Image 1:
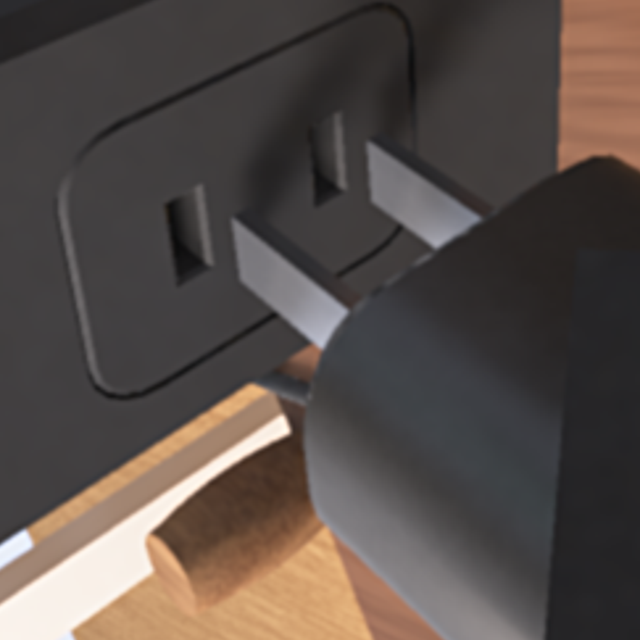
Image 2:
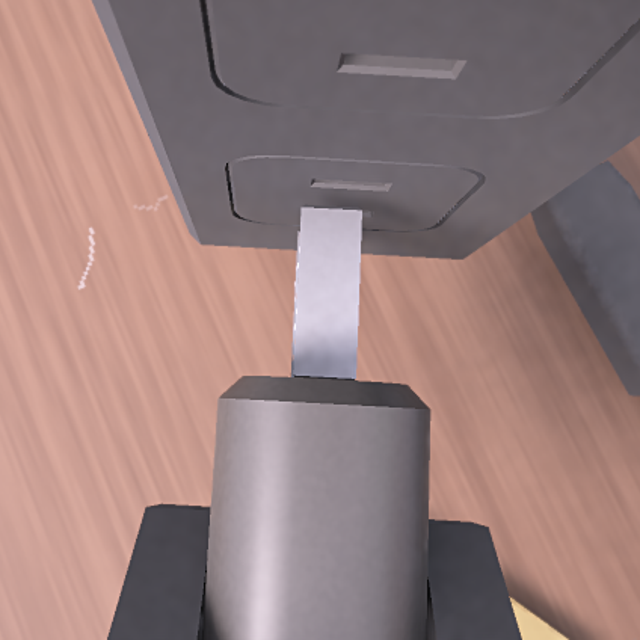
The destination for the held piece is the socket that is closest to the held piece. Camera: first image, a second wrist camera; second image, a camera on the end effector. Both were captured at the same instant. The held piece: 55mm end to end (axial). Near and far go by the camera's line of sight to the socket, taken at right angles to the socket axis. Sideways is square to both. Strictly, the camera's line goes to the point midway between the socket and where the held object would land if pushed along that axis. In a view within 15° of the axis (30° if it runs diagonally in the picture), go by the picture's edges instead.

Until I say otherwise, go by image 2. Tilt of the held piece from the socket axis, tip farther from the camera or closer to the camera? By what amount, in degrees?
0 degrees
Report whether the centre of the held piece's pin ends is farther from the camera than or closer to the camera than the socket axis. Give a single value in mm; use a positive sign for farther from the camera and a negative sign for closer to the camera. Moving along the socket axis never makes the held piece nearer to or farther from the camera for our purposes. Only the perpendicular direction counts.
3.2
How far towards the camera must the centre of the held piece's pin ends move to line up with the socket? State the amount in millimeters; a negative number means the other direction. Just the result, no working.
3.2
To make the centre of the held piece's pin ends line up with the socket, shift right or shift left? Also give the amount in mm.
Right, 1.8 mm
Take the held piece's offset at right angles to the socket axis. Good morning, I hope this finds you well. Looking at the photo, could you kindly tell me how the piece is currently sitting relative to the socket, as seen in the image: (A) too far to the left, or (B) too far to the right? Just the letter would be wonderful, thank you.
A
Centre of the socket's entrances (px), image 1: (260, 196)
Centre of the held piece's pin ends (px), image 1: (310, 202)
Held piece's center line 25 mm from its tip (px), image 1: (537, 372)
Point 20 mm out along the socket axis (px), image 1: (434, 331)
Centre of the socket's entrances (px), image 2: (344, 199)
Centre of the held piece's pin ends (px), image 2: (327, 219)
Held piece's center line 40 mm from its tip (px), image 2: (311, 598)
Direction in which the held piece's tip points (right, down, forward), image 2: [0.05, -0.98, 0.19]
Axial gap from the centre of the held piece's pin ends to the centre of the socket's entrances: 1.6 mm
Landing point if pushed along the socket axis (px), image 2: (328, 205)
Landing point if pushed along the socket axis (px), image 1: (297, 192)
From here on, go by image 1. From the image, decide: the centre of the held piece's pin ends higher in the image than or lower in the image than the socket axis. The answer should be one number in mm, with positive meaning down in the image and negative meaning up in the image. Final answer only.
-1.9
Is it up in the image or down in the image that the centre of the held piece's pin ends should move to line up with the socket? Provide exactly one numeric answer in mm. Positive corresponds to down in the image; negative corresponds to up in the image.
1.9
